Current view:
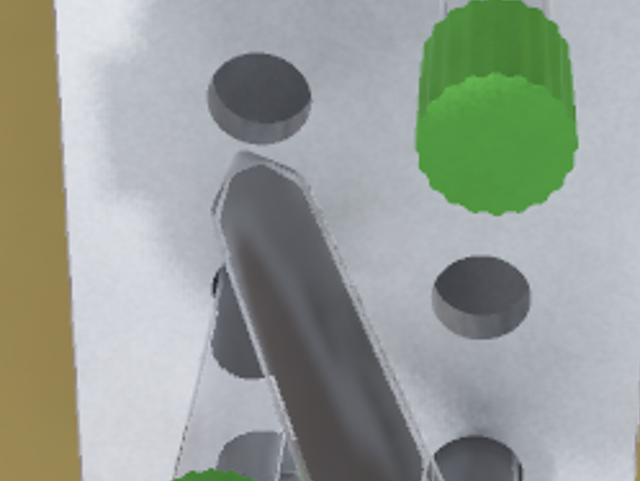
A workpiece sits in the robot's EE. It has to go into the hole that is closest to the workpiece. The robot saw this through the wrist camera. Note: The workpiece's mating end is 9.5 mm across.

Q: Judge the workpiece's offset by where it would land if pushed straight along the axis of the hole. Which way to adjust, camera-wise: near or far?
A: Near.
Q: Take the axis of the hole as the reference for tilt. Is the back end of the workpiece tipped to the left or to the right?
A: right
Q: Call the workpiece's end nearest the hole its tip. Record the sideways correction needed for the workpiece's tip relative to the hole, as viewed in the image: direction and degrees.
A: Right, 19°
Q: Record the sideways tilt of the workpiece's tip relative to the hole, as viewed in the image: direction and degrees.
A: Left, 19°
